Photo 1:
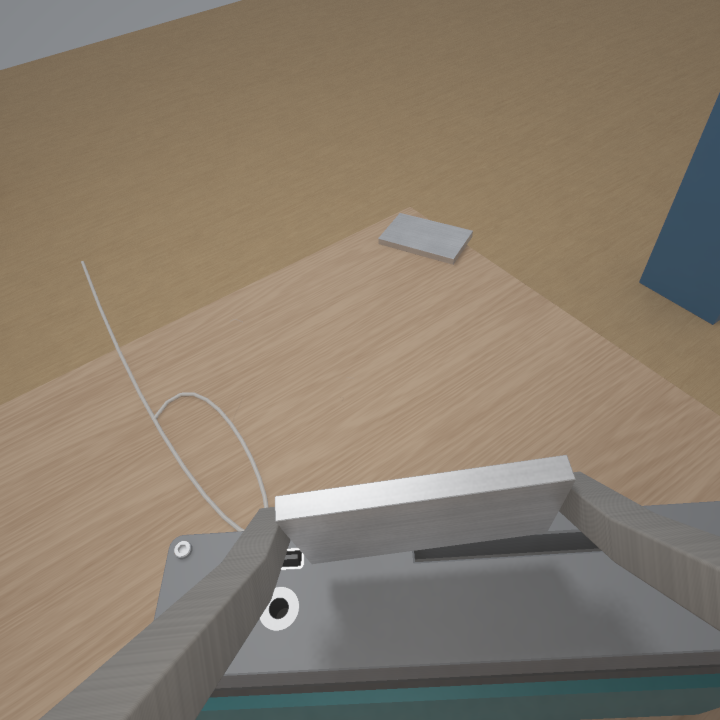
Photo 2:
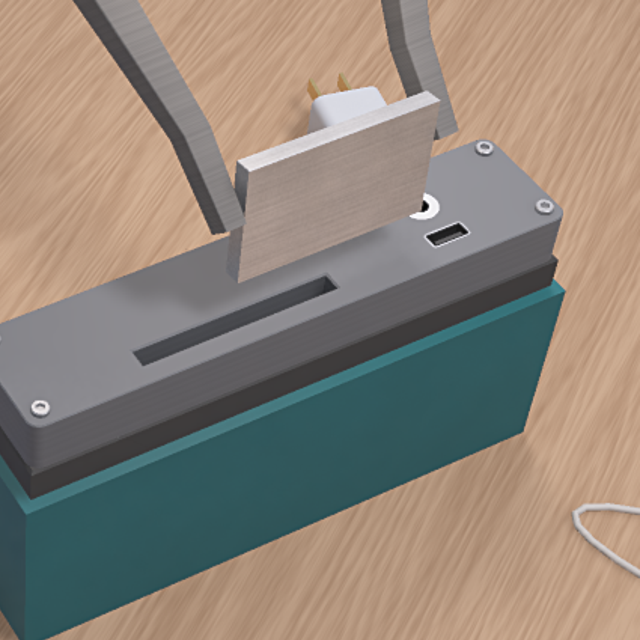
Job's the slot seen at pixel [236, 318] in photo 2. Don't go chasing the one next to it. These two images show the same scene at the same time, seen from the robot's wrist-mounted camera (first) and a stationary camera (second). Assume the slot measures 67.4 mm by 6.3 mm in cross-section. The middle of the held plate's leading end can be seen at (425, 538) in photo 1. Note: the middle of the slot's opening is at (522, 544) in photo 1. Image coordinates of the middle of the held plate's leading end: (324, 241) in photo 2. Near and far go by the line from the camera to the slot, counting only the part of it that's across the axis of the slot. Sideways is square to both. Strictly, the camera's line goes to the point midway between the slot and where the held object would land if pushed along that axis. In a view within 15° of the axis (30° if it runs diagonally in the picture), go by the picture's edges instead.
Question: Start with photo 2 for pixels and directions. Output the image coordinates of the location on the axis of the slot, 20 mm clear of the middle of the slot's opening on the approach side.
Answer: (242, 271)
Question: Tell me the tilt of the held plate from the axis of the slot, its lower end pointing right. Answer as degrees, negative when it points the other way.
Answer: 1
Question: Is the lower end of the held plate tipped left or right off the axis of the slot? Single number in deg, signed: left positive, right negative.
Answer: -1
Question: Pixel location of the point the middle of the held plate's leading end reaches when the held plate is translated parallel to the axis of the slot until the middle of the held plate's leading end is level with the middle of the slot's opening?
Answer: (318, 279)
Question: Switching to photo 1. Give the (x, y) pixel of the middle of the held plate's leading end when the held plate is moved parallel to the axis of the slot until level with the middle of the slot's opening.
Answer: (425, 558)
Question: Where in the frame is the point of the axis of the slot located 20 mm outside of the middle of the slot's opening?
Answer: (533, 517)
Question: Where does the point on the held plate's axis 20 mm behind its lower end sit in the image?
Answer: (423, 516)
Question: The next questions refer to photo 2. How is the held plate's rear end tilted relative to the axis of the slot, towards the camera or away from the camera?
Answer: Away
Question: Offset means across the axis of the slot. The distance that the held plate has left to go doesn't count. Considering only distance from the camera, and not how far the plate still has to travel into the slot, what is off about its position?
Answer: It is too far from the camera
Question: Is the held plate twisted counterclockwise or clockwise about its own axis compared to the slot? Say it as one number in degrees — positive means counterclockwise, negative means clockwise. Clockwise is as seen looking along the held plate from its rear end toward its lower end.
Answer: 3
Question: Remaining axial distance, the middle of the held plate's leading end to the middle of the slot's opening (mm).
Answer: 15.7 mm
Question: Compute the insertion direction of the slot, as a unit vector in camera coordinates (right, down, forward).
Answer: [0.04, 0.65, 0.76]
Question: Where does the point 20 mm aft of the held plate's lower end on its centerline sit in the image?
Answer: (332, 187)
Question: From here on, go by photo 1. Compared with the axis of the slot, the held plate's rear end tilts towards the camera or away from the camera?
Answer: Towards
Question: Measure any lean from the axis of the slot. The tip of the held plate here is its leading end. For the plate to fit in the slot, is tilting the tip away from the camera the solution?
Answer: No
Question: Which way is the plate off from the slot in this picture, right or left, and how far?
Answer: Left, 27.4 mm
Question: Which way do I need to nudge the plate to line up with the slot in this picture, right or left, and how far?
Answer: Right, 27.4 mm
